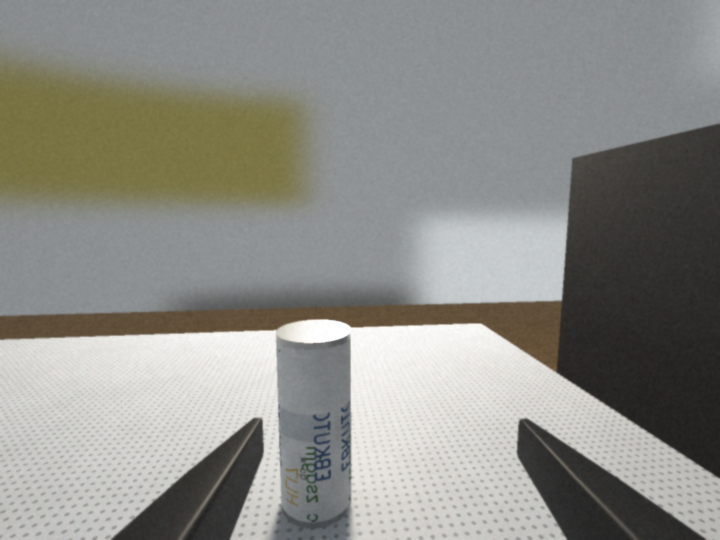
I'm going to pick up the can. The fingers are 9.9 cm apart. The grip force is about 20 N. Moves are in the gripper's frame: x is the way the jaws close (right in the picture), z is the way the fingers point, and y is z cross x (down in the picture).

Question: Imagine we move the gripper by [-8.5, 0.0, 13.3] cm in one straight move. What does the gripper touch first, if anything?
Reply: The can

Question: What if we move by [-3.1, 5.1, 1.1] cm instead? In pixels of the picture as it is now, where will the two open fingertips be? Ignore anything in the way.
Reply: [204, 529] and [430, 531]

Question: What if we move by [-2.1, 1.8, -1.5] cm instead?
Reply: [195, 506] and [472, 508]

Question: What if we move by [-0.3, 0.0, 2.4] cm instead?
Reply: [271, 405] and [489, 406]

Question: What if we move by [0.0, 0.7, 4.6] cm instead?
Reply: [287, 397] and [480, 398]
